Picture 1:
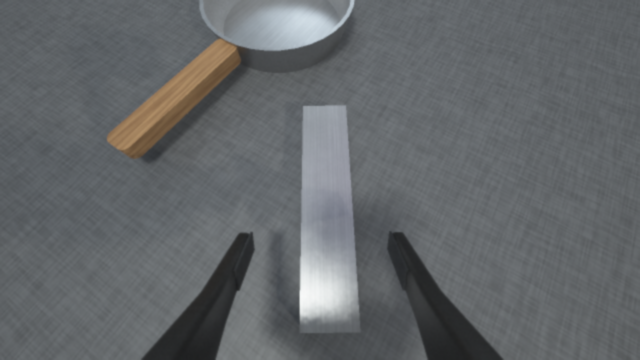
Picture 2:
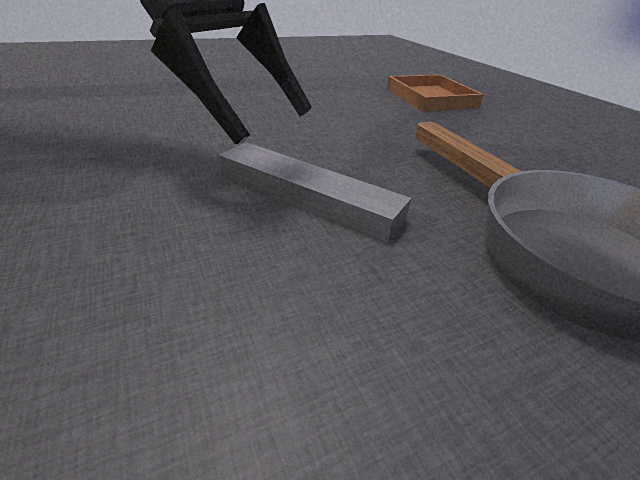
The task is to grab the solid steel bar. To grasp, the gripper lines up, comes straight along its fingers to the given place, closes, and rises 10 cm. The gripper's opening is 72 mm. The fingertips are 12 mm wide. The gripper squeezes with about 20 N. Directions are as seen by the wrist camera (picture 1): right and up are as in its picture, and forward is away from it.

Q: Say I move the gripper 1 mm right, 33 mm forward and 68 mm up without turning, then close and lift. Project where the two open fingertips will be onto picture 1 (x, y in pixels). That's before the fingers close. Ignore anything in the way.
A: [268, 126] and [376, 126]

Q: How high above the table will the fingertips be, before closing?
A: 47 mm

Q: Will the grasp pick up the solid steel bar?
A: No

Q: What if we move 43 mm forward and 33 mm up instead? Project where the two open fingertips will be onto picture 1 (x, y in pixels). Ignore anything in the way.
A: [269, 179] and [372, 178]

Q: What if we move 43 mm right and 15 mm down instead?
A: [334, 268] and [468, 267]

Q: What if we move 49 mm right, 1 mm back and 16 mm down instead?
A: [344, 271] and [479, 270]
